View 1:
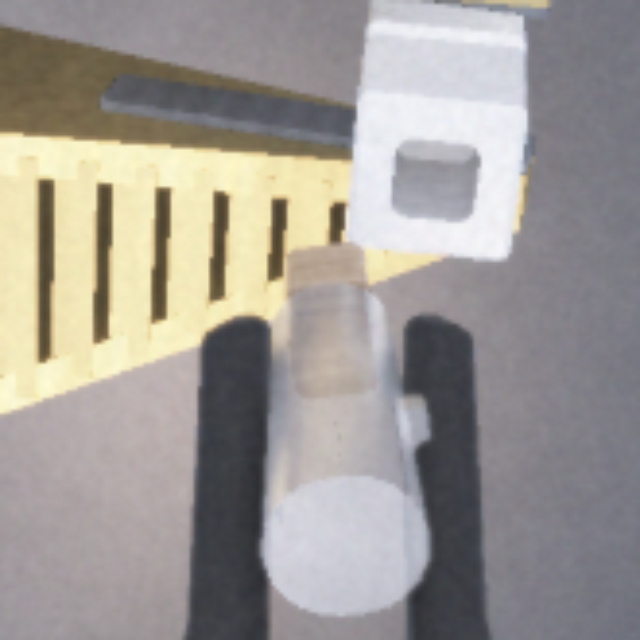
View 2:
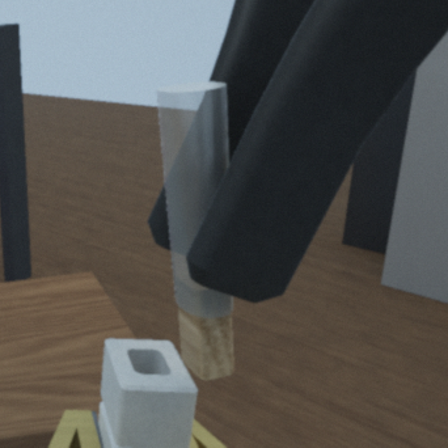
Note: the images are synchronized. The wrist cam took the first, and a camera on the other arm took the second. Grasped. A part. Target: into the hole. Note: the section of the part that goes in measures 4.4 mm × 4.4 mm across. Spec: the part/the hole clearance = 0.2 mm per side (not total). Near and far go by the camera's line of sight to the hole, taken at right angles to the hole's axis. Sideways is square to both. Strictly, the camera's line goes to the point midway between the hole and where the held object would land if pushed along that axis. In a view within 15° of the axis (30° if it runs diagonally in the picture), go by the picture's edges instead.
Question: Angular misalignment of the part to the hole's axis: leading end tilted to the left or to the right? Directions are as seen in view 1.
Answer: Left

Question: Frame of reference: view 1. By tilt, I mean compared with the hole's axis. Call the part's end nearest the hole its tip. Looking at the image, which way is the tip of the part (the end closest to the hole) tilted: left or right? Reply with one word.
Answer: left

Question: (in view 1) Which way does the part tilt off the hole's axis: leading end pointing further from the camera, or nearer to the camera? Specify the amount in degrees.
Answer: 8° further

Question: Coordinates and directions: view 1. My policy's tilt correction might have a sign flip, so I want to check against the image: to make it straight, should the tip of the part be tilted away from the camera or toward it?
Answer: The tip should be tilted toward the camera.

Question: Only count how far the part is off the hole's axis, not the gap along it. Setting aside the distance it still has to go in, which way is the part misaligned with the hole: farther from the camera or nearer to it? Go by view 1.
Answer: Farther

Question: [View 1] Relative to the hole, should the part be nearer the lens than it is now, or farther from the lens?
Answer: Nearer

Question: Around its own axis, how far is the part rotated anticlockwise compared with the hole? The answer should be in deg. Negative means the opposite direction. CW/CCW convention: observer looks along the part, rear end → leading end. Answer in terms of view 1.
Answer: 11

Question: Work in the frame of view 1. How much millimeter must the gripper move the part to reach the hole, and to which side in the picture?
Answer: 5 mm to the right

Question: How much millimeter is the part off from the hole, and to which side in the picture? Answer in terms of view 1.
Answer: 5 mm to the left

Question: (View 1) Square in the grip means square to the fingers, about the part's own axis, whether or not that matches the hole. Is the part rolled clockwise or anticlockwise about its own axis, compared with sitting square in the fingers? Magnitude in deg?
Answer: 6° anticlockwise
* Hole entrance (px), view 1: (435, 180)
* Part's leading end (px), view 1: (327, 282)
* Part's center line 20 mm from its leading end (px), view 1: (337, 425)
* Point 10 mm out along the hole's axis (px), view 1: (431, 262)
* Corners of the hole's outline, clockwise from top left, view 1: (396, 136), (482, 145), (472, 224), (388, 215)
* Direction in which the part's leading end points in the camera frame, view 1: [-0.03, -0.42, 0.91]
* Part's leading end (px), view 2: (207, 366)
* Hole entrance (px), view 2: (148, 361)
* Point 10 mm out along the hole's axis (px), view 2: (155, 293)
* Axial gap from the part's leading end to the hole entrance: 4 mm
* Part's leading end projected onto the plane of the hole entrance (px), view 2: (203, 394)
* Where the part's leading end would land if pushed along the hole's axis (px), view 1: (332, 249)
